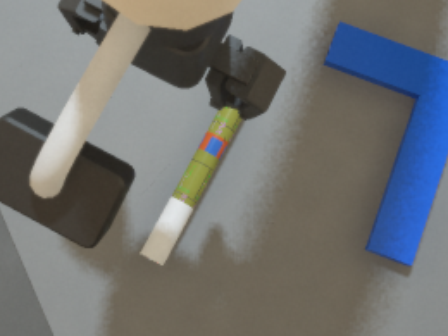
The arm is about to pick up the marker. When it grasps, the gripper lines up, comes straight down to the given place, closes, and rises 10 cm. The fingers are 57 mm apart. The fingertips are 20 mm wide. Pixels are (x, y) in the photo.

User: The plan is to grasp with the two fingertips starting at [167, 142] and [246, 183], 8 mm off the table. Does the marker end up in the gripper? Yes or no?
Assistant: Yes
